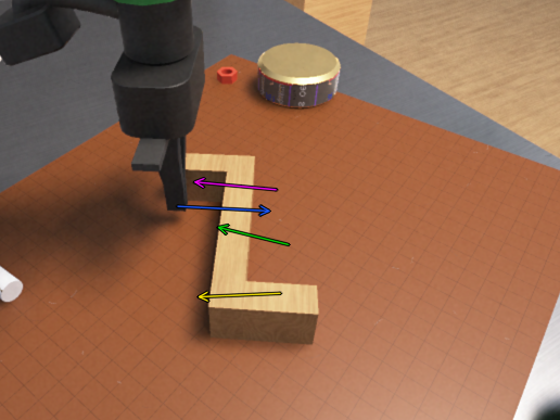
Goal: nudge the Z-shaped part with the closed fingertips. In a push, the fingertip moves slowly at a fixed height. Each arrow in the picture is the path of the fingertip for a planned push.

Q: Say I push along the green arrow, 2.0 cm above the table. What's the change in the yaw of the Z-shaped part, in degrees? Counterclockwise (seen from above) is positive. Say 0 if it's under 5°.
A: 0
